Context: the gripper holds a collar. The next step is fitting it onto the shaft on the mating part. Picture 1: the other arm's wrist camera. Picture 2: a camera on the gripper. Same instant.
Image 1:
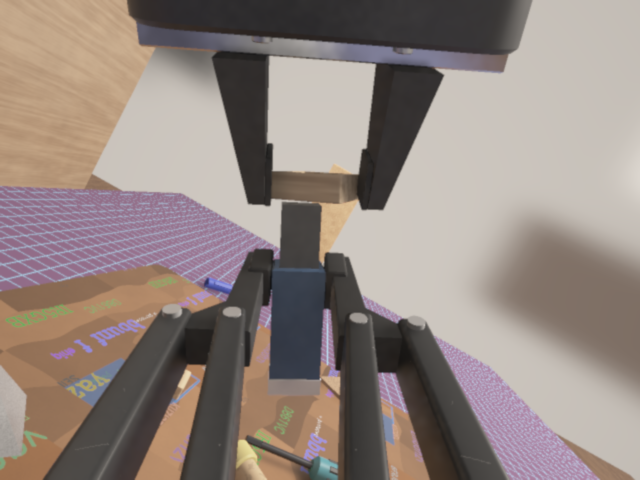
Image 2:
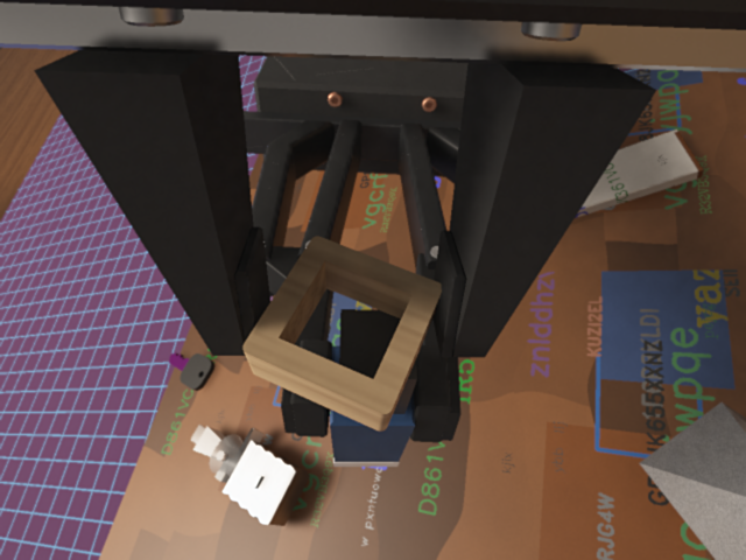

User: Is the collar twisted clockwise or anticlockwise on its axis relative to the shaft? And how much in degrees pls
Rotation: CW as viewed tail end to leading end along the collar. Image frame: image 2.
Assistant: 24° clockwise
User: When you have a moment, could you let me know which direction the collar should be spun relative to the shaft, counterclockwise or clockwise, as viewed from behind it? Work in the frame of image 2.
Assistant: Counterclockwise
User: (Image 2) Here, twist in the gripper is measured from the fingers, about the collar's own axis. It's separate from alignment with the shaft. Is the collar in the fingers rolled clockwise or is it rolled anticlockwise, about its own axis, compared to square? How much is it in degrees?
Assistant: 24° clockwise
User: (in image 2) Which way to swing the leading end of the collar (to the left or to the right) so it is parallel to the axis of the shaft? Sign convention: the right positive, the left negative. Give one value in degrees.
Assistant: 0
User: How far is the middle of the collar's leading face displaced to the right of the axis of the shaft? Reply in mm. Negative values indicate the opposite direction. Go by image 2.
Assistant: -5.1
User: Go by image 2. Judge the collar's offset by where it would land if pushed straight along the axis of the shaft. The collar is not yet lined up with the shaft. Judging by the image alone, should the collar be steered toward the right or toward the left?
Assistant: Toward the right
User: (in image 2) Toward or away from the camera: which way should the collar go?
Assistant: Away from the camera
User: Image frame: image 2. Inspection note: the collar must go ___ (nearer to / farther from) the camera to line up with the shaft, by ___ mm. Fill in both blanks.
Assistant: Farther from, 0.6 mm
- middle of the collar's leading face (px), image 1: (316, 199)
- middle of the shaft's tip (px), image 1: (301, 203)
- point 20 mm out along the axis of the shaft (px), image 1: (303, 141)
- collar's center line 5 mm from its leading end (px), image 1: (317, 184)
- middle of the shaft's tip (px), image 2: (377, 343)
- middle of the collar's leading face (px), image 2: (347, 340)
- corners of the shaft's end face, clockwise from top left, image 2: (340, 309), (412, 310), (417, 379), (338, 379)
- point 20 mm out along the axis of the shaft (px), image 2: (385, 282)
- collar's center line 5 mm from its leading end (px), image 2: (347, 327)
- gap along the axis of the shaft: 1.7 mm
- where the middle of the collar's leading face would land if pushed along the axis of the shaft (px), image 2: (347, 344)
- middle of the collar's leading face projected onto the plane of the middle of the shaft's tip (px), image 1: (316, 204)
